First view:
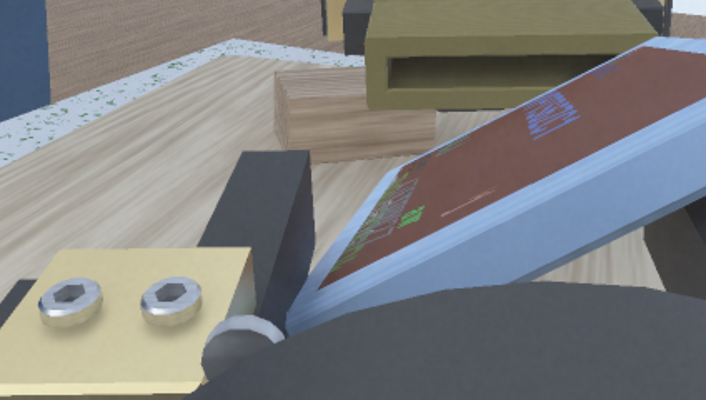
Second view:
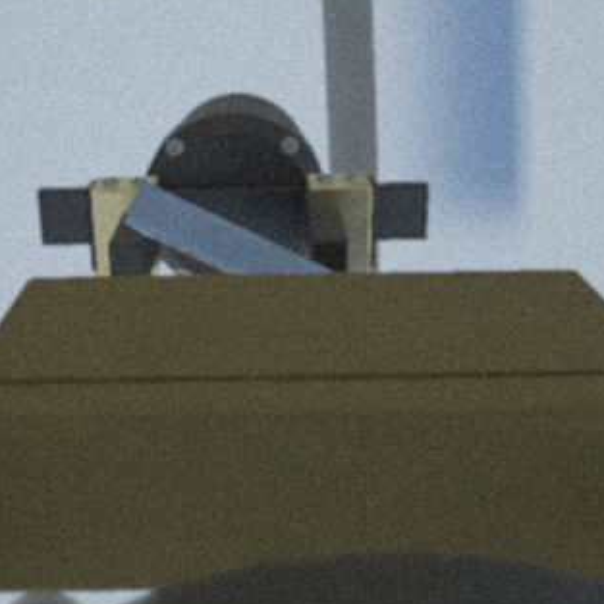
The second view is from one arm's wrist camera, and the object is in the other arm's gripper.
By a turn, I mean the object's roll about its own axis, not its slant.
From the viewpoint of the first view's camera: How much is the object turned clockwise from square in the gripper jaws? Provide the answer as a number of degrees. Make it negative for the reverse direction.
-26
